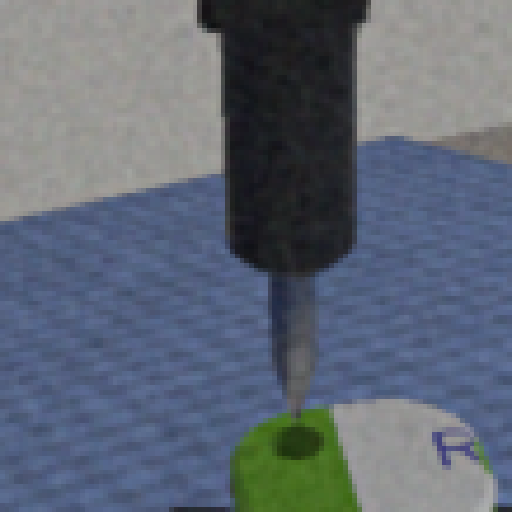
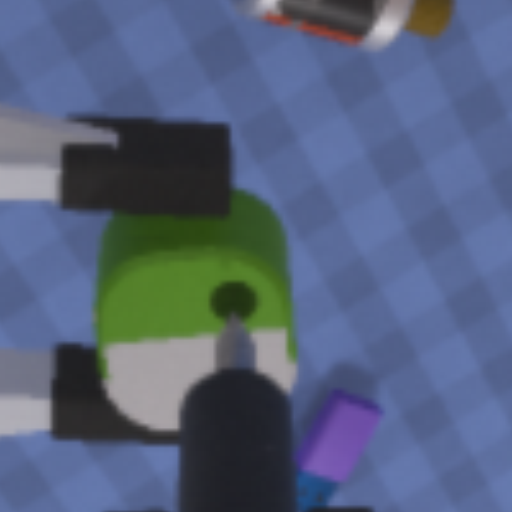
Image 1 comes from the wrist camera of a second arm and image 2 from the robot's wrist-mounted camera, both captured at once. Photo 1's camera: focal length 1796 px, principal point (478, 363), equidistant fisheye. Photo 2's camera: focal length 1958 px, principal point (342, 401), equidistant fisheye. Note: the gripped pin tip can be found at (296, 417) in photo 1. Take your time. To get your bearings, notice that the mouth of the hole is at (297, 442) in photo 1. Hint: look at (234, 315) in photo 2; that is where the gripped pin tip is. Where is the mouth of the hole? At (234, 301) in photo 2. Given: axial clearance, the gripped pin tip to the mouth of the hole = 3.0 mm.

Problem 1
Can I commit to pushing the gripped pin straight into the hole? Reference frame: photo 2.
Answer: Yes. It's lined up and straight, so guide it straight in.
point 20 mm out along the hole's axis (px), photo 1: (292, 265)
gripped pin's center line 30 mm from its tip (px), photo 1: (290, 137)
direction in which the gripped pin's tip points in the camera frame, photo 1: [-0.04, 0.83, 0.56]
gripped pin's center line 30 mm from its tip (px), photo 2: (237, 473)
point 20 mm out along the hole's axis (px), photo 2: (235, 400)
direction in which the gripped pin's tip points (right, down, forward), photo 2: [-0.06, -0.56, 0.83]
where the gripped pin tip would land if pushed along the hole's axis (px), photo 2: (234, 301)
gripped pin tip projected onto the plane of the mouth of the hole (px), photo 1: (297, 442)
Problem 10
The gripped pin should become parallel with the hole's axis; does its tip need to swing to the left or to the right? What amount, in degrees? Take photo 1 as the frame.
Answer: 0°
